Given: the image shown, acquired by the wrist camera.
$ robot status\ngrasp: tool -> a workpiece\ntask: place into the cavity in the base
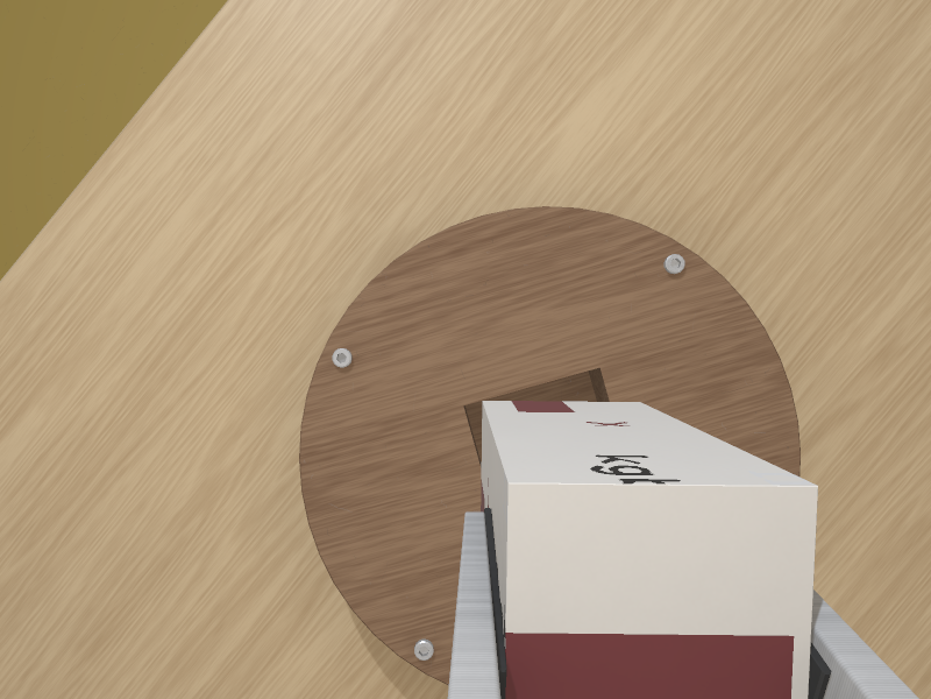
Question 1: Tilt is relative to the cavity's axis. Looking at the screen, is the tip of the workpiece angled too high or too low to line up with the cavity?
Too high

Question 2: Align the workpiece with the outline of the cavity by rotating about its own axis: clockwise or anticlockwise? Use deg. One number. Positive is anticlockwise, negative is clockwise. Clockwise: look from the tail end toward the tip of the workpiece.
16

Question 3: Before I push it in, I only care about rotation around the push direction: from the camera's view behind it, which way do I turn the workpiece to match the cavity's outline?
Counterclockwise

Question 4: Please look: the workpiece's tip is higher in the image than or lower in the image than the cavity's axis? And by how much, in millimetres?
0.5 mm lower

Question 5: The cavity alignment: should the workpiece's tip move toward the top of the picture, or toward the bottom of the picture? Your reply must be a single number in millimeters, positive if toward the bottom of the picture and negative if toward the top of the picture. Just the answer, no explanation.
-0.5

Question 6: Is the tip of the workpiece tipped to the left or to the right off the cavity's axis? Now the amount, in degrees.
1 degree left

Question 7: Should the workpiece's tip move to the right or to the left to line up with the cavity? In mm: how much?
2.9 mm right

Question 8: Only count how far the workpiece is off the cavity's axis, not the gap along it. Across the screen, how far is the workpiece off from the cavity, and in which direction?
2.9 mm to the left

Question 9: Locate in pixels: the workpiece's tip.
(559,479)

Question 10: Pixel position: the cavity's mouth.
(550,454)

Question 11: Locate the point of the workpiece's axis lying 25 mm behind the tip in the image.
(577,507)

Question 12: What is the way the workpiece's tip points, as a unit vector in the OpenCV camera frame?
[0.00, -0.06, 1.00]

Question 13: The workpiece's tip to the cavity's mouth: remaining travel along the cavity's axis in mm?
Unclear when looking along the axis: about 19 to 42 mm. A side view would help.

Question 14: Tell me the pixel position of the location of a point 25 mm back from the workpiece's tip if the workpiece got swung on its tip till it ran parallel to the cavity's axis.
(575,500)

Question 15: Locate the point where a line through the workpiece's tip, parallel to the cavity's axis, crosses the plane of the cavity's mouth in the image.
(542,456)
